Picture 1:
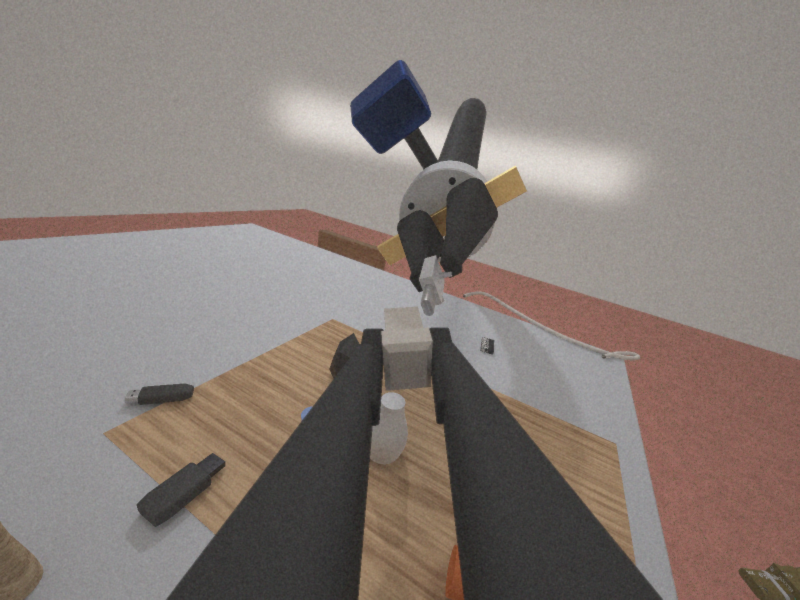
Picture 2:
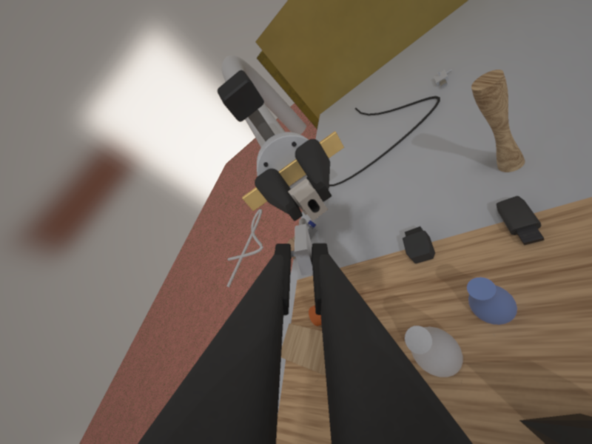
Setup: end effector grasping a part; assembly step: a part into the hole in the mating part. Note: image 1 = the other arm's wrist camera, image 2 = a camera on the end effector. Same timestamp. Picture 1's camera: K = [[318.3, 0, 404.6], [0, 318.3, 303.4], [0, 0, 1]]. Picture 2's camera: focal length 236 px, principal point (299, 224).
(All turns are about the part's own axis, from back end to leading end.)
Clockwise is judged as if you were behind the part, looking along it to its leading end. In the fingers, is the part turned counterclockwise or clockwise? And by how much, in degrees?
Counterclockwise, 13 degrees

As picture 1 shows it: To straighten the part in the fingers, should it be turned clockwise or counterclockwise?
Counterclockwise

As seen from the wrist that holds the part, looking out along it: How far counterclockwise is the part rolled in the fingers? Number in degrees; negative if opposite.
+13

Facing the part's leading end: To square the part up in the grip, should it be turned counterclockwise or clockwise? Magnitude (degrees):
Counterclockwise, 13 degrees
